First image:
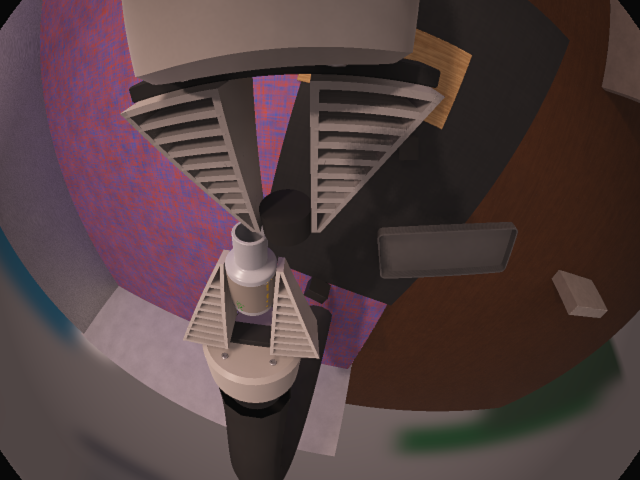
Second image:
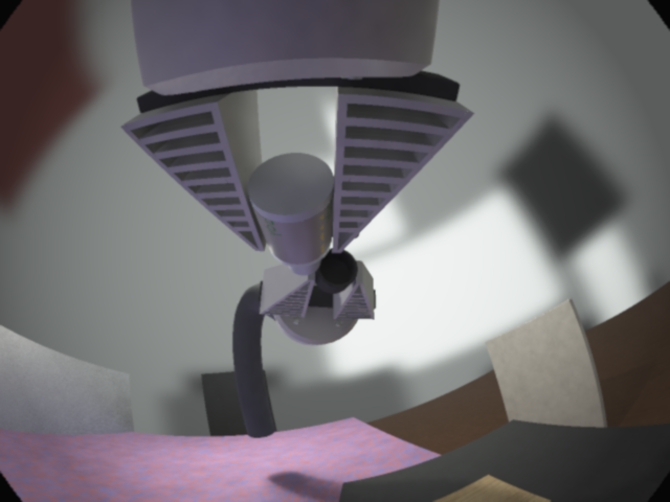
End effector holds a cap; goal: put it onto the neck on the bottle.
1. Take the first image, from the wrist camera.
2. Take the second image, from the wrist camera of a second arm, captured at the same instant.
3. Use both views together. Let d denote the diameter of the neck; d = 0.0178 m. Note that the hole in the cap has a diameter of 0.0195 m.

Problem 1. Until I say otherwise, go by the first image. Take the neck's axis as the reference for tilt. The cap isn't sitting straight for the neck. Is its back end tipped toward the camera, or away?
Toward
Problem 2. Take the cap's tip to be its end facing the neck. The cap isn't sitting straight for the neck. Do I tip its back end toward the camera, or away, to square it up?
Away
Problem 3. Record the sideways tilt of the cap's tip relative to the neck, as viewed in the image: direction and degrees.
Right, 10°
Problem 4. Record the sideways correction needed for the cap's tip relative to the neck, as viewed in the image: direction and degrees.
Left, 10°
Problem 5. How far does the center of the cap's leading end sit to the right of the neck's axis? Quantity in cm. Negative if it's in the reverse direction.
1.8
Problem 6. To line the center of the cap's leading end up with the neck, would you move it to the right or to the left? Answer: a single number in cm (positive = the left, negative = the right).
1.8
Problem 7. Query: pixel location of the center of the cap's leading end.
(287, 228)
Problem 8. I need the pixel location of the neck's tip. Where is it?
(249, 231)
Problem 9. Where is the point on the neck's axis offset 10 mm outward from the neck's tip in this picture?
(249, 214)
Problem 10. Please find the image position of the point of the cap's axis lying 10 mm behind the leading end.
(286, 212)
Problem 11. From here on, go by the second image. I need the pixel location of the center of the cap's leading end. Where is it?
(337, 267)
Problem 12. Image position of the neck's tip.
(304, 260)
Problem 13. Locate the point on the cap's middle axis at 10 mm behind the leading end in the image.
(333, 272)
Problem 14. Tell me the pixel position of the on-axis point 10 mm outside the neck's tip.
(305, 268)
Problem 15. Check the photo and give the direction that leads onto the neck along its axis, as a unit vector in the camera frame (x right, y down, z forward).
[0.03, -0.47, -0.88]
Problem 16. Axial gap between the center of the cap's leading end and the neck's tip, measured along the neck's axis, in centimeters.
0.3 cm
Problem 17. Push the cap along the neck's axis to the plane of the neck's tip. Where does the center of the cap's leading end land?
(337, 264)
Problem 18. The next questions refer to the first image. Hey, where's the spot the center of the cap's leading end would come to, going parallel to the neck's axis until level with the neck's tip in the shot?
(287, 232)
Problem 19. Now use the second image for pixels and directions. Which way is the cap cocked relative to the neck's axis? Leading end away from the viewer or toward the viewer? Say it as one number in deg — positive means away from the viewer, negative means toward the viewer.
-6
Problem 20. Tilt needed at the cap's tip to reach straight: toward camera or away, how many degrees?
Away, 6°
